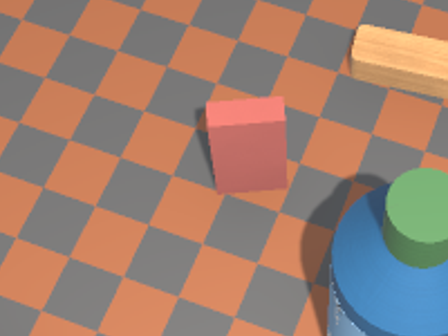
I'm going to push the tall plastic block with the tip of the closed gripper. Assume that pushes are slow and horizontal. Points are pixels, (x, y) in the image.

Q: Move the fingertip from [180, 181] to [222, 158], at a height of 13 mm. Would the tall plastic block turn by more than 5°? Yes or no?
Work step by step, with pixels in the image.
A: In the image, it goes mostly right.
The center of mass is at [248, 147]. Projected to the push's height, it's at [250, 168].
The push's line passes above the center of mass.
Pushing right, above the center of mass, turns it clockwise.
Answer: Yes
